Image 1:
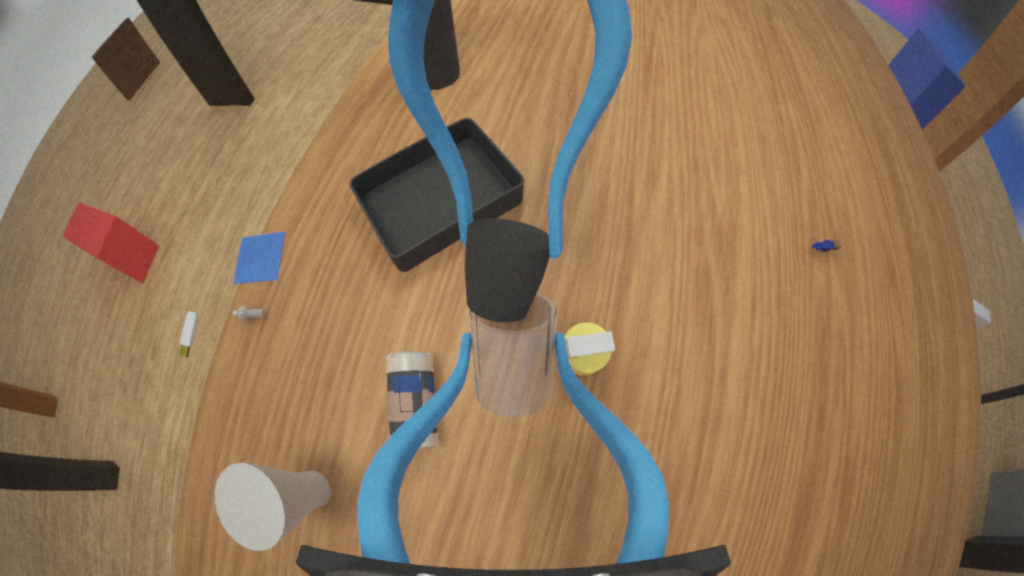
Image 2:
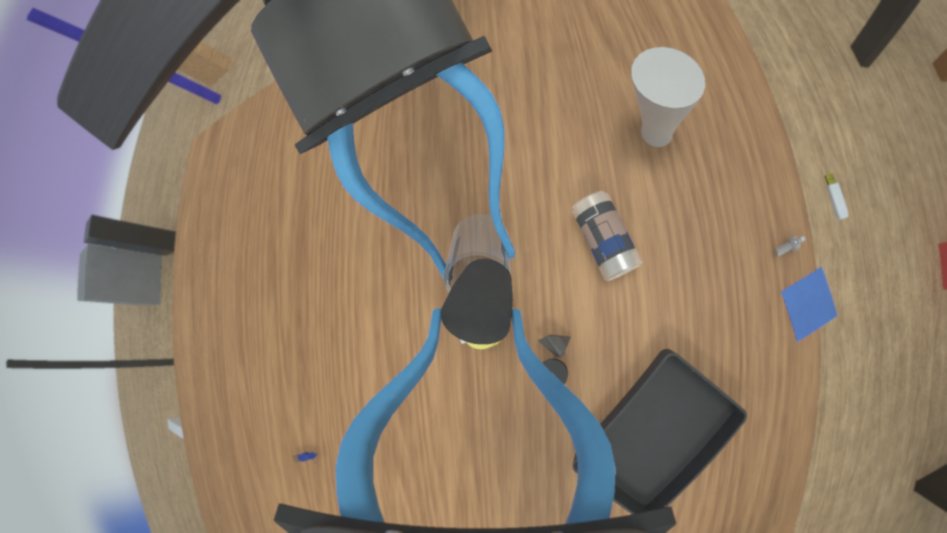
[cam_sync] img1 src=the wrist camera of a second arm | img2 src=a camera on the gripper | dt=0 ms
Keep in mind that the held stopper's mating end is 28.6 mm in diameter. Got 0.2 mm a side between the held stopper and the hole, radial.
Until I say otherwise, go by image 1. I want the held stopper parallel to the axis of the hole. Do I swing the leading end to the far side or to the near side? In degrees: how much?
0°
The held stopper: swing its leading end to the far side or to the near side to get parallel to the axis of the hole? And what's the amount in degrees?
0°
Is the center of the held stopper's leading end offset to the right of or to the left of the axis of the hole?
Left
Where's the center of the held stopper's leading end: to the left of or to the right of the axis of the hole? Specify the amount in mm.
Left, 6 mm
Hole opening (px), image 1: (513,309)
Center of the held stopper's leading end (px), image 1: (497,305)
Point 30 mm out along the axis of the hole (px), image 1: (513,234)
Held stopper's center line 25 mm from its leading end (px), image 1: (509,243)
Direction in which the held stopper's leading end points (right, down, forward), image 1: [-0.18, 0.87, 0.46]
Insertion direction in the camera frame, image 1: [0.00, 0.88, 0.48]
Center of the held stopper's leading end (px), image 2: (487,278)
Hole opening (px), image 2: (477,280)
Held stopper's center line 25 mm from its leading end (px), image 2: (476,314)
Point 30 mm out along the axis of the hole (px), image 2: (473,321)
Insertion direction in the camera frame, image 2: [0.06, -0.55, 0.84]
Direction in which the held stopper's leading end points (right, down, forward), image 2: [0.21, -0.61, 0.77]
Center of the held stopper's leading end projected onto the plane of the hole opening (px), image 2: (487,275)
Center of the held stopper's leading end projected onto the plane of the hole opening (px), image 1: (497,310)
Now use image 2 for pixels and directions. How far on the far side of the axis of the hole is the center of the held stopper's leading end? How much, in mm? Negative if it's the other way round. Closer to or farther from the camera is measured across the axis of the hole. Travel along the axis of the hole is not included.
-3
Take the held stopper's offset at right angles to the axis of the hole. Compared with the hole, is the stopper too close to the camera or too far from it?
Too close
